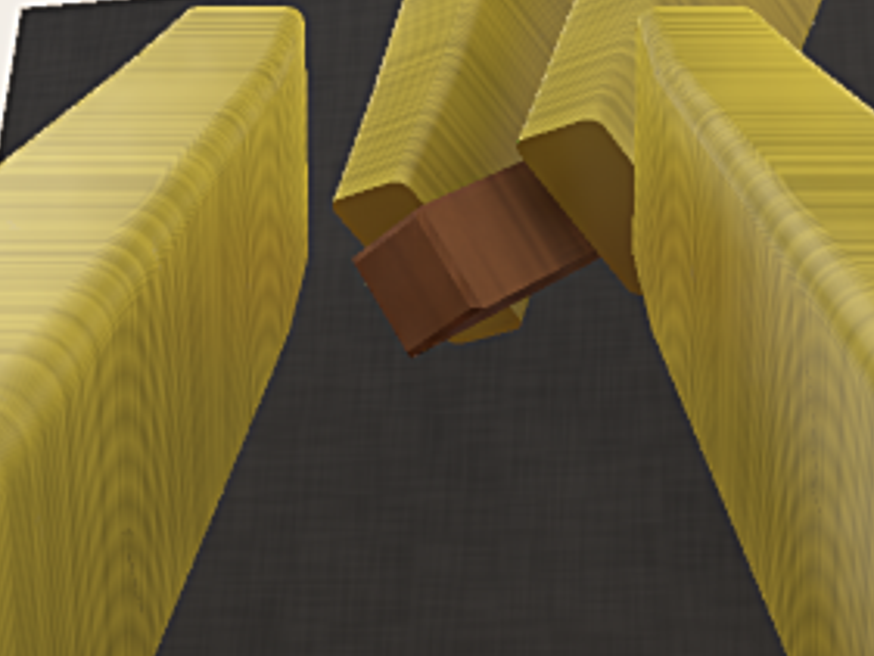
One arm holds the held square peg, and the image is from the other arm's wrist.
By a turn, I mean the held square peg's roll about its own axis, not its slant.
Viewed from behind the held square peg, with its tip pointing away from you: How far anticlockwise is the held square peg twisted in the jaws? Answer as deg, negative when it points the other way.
-15.4

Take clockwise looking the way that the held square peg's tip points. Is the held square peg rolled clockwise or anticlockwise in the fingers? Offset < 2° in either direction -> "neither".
clockwise

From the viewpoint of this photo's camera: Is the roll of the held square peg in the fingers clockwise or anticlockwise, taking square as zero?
anticlockwise

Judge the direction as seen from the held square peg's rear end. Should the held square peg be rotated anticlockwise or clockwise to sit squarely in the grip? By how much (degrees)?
anticlockwise, 15.4°
